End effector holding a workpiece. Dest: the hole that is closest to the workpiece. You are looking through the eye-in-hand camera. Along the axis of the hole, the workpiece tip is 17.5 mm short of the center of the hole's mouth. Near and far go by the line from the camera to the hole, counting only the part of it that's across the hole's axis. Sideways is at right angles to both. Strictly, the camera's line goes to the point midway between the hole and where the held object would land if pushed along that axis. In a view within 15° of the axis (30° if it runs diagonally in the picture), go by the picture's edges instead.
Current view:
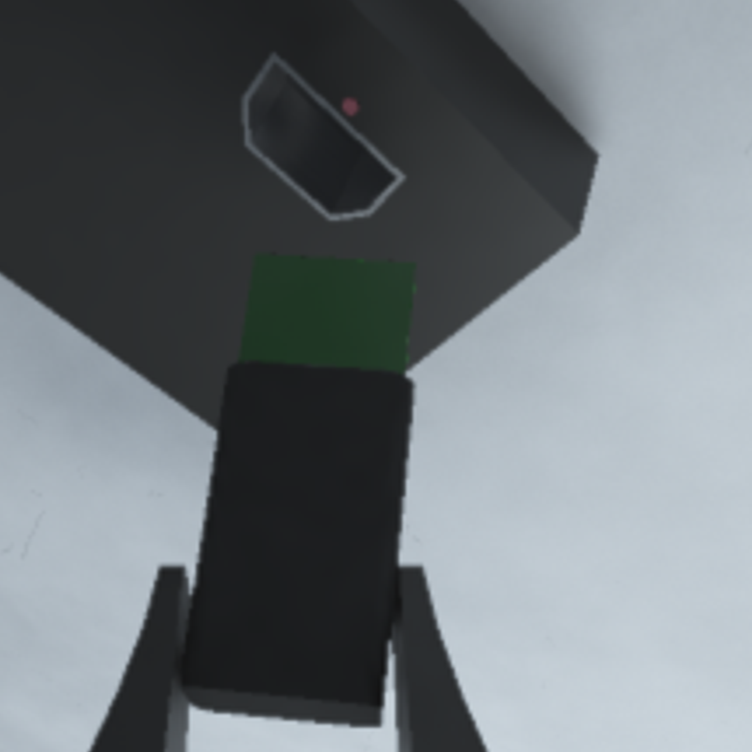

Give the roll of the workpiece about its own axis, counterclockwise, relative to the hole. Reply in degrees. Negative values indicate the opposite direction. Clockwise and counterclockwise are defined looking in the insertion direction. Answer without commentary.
36
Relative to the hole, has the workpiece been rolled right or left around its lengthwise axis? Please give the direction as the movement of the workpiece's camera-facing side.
Left
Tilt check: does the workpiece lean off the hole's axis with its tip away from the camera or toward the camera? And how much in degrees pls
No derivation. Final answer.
11 deg toward
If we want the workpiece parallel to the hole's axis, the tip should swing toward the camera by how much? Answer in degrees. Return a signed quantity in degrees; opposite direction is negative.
-11
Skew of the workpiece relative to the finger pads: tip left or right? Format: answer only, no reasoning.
Right
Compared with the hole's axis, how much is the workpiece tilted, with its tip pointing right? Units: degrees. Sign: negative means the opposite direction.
-15
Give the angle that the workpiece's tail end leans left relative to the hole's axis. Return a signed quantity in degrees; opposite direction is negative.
-15
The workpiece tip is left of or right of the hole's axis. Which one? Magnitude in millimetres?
10.4 mm right
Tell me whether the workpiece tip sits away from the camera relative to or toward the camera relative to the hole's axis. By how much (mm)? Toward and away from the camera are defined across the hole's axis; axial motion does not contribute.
2.9 mm away
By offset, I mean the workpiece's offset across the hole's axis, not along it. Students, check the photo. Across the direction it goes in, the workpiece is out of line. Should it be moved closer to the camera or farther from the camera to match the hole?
Closer
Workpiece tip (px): [336, 284]
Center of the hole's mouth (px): [314, 151]
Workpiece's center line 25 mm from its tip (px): [315, 454]
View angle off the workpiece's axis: 53 deg
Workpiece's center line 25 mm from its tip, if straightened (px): [278, 415]
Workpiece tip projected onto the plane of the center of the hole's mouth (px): [370, 207]
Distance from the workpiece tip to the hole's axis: 10.8 mm
